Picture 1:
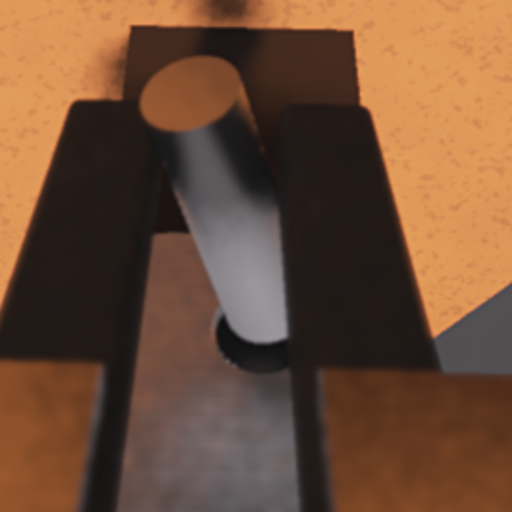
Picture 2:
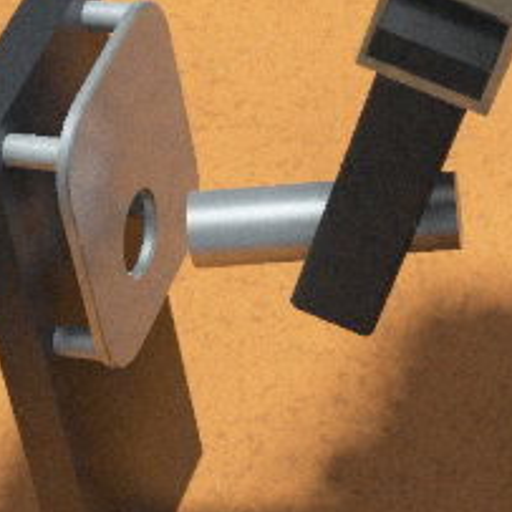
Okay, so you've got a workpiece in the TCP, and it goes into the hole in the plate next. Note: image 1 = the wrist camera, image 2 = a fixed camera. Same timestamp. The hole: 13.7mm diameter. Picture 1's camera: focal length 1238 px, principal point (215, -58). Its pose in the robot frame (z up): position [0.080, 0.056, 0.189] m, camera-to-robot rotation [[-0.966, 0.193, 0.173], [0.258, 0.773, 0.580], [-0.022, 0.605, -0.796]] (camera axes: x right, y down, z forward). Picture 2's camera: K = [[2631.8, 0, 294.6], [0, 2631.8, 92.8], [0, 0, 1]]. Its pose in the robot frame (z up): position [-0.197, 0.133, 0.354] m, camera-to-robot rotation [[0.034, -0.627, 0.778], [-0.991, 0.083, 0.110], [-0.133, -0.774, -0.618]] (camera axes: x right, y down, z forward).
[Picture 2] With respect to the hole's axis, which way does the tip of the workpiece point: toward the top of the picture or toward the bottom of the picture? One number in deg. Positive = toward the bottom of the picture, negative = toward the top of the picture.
10.6

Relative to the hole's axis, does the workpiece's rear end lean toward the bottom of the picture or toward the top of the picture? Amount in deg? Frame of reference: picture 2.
10.6 deg up

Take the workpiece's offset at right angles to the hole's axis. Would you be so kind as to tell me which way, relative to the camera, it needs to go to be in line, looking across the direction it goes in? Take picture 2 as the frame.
Away from the camera

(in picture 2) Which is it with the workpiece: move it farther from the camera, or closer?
Move it farther from the camera, 2 mm.

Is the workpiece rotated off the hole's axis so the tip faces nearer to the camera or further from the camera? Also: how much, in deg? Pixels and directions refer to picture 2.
10.7 deg nearer

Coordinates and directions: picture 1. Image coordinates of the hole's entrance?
(261, 329)

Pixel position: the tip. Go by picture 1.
(269, 303)

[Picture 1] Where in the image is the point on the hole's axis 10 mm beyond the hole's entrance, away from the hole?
(264, 286)

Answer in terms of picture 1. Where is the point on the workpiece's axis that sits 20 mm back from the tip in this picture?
(234, 211)

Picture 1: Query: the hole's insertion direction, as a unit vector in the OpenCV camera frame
[-0.01, 0.80, 0.60]

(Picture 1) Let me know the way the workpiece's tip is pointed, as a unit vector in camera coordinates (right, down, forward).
[0.25, 0.77, 0.59]

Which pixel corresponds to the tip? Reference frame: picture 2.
(193, 230)

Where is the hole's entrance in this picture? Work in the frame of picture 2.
(140, 233)

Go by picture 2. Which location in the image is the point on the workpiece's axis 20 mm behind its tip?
(318, 220)

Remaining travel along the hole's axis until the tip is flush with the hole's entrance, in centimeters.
1.0 cm

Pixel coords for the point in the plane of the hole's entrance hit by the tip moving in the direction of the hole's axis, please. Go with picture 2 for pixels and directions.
(136, 223)

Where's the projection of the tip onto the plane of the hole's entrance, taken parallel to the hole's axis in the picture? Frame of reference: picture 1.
(266, 345)
